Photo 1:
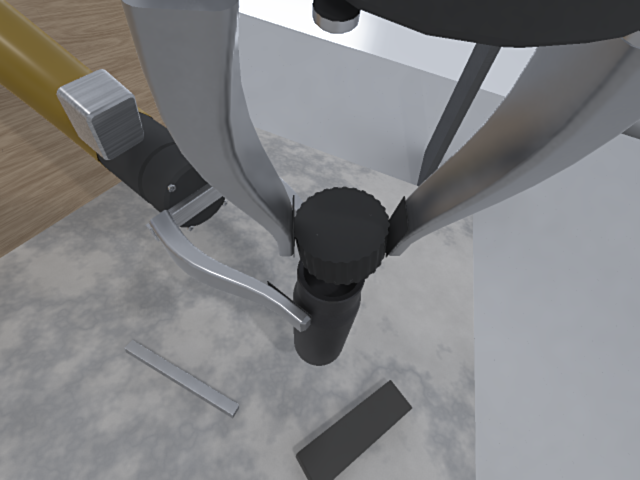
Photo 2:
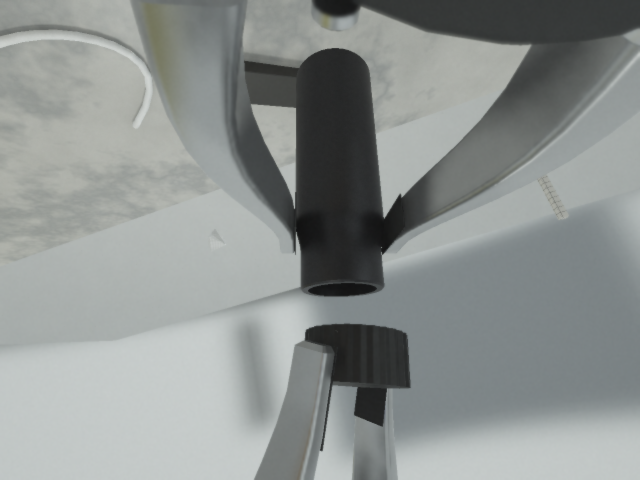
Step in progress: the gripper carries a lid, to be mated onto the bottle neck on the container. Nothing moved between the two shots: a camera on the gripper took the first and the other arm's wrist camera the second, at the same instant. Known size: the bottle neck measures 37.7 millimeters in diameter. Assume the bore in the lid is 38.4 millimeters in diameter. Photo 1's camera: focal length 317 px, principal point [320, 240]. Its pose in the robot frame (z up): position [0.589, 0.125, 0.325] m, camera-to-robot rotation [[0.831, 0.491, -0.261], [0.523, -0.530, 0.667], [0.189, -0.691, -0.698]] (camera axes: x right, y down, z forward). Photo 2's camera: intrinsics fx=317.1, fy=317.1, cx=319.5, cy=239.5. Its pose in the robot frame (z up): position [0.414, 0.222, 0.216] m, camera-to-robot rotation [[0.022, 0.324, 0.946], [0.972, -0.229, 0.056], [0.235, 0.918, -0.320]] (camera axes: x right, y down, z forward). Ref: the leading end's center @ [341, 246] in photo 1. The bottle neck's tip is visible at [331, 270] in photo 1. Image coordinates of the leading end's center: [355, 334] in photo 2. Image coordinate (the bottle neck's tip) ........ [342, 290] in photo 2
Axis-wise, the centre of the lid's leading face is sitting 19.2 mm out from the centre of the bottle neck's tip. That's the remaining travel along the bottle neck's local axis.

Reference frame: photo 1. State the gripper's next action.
Swing the lid's back end 8° to the right, pivoting on its leading end. Move the lid 2.6 mm to the left and 4.2 mm toward the viewer. Then guide it straight on.
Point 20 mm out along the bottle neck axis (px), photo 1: [335, 251]
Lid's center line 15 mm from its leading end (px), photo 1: [340, 228]
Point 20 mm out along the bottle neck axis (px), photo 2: [344, 336]
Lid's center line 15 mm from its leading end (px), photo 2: [355, 371]
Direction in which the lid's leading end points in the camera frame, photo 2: [0.06, -0.89, 0.44]
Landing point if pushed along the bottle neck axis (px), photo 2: [352, 290]
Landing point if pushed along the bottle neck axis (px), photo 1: [337, 265]
